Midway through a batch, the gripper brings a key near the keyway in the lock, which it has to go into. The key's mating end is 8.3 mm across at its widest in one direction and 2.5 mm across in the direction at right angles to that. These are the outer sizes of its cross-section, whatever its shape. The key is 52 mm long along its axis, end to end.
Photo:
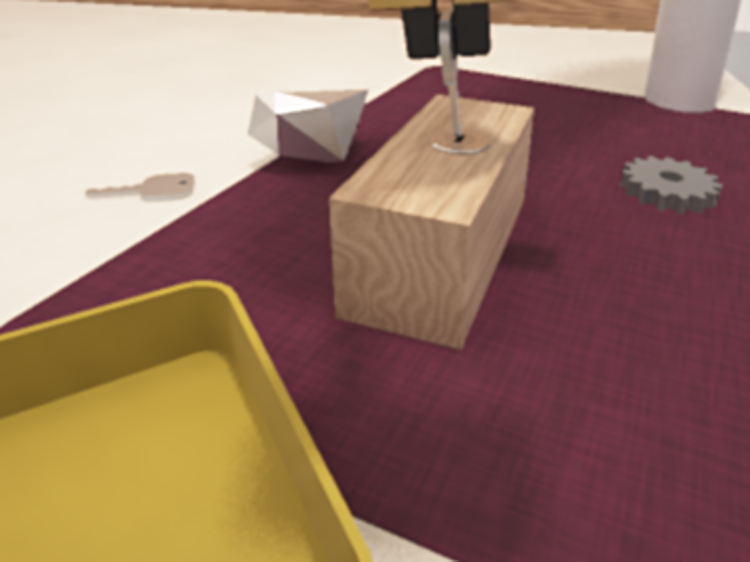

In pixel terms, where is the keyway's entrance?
x=459, y=138
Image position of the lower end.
x=457, y=135
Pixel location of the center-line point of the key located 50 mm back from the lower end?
x=446, y=20
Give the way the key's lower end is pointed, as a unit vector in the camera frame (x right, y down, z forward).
[0.10, 0.84, 0.53]
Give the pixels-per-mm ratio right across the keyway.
2.3
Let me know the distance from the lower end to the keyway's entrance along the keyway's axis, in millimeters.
1 mm
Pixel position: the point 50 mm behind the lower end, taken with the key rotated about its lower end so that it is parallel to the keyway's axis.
x=464, y=16
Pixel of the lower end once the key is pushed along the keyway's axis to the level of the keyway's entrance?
x=457, y=138
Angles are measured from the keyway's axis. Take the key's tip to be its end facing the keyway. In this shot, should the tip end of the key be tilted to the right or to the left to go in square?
It should be tilted to the left.
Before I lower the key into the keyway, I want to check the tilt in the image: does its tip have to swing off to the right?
No
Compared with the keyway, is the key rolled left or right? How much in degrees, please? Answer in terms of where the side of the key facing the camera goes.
Hard to tell from this view: probably between 21° left and 26° right. A closer look or another angle would help.
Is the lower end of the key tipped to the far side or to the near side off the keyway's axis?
far side
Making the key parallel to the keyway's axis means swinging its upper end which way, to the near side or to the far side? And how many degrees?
far side, 6°
